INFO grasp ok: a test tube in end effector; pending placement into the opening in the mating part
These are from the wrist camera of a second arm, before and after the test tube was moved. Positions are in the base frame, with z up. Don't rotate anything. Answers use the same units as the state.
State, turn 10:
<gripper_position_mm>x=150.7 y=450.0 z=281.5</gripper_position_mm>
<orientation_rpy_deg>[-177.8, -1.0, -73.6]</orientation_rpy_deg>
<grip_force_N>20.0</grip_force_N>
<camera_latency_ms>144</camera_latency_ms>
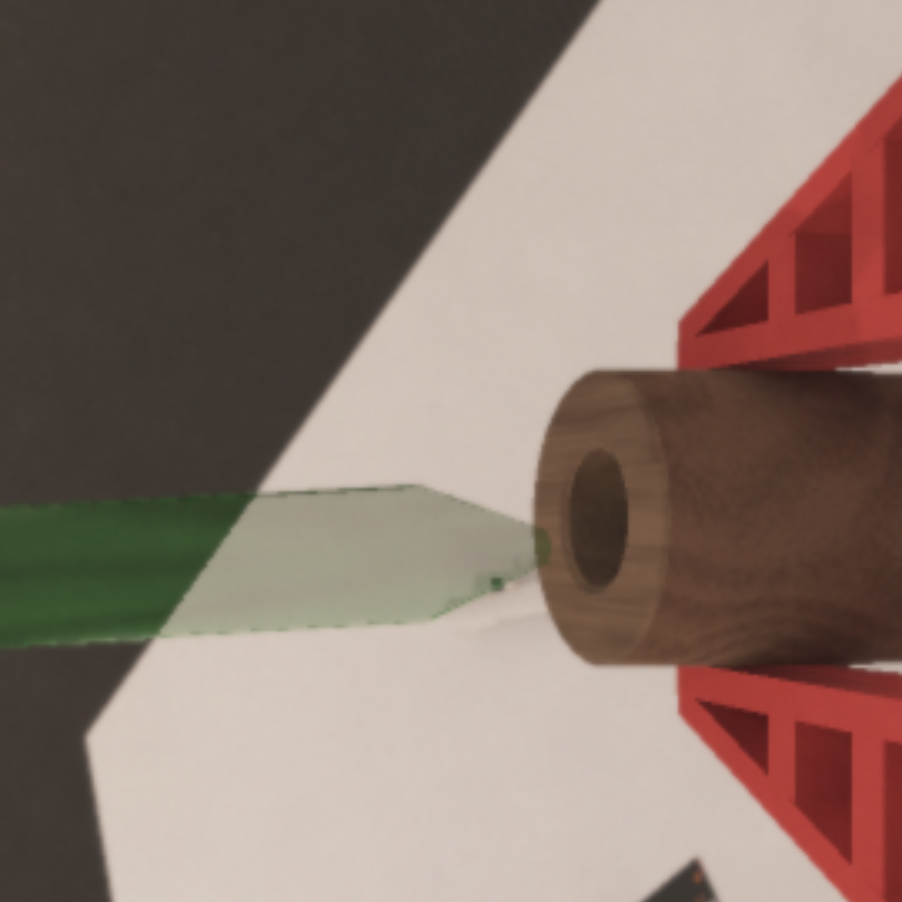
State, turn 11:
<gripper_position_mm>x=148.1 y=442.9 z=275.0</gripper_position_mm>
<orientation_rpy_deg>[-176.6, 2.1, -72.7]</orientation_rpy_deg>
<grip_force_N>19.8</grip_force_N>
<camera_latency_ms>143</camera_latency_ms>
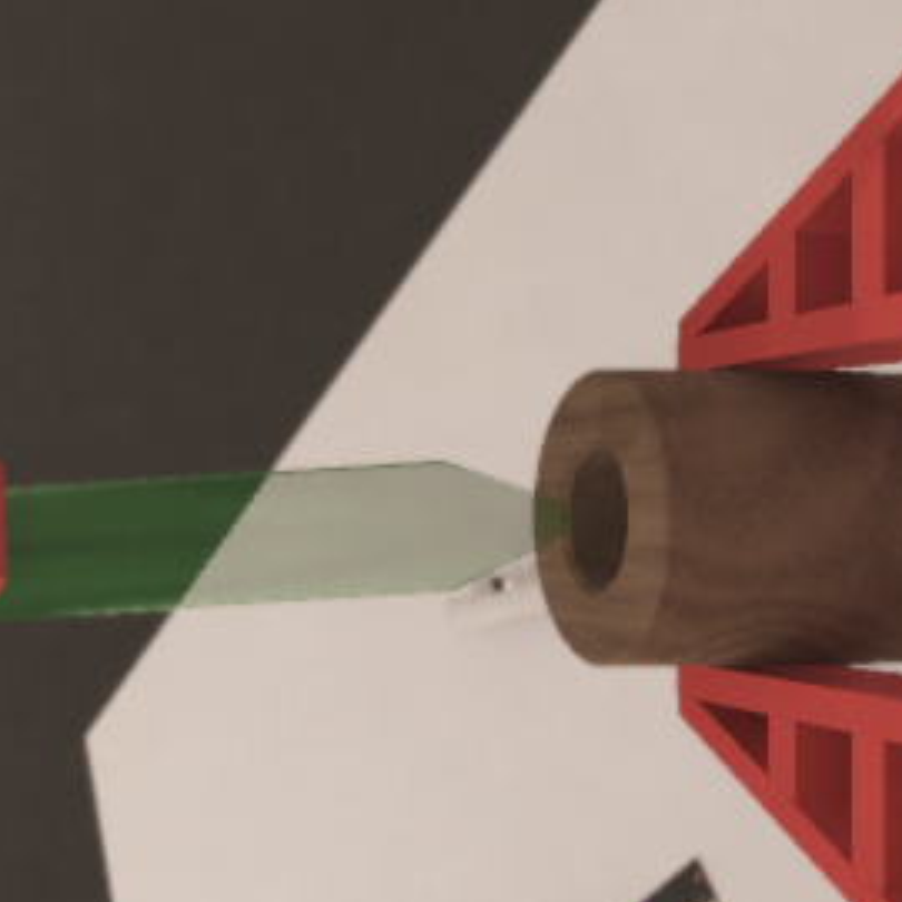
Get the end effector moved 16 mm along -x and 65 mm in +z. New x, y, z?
x=132.1 y=442.9 z=340.0
